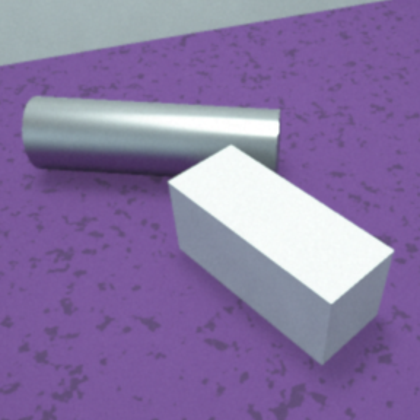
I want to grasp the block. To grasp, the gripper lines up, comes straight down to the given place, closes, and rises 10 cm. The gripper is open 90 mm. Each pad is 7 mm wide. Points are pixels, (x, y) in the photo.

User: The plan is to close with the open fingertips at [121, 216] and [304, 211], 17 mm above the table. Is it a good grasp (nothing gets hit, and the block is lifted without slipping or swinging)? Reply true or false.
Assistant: false
